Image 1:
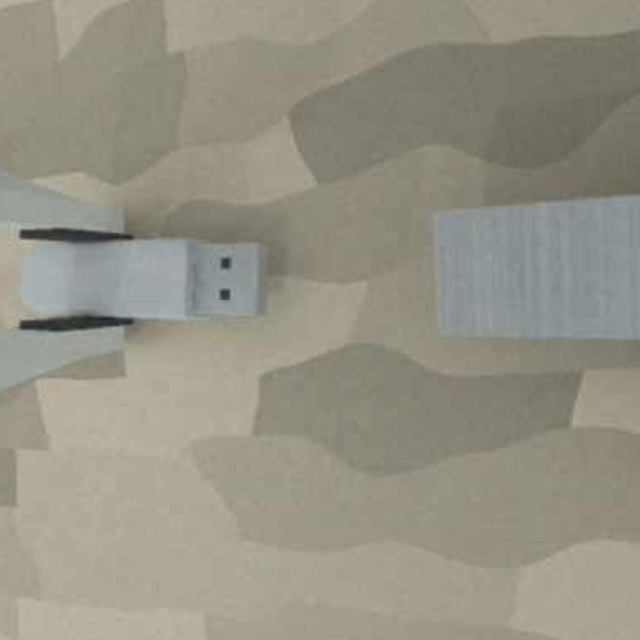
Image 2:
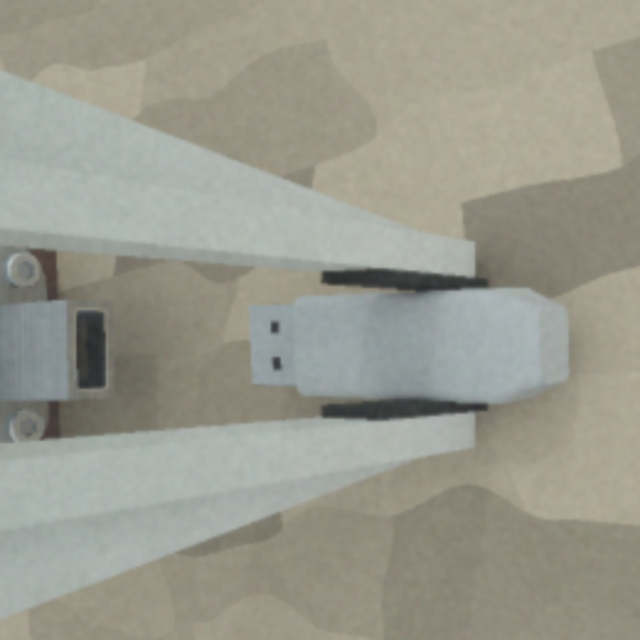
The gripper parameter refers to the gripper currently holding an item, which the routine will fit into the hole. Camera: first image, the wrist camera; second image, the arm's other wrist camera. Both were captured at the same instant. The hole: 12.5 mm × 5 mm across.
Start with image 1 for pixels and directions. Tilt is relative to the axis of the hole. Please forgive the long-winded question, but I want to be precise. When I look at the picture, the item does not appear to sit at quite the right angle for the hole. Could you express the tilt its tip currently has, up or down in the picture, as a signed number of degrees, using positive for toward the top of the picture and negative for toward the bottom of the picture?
-2°
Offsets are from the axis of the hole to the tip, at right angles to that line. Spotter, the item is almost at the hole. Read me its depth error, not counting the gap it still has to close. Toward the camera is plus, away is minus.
-8.4 mm
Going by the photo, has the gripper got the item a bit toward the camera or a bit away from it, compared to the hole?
A bit away from the camera, 8.4 mm.
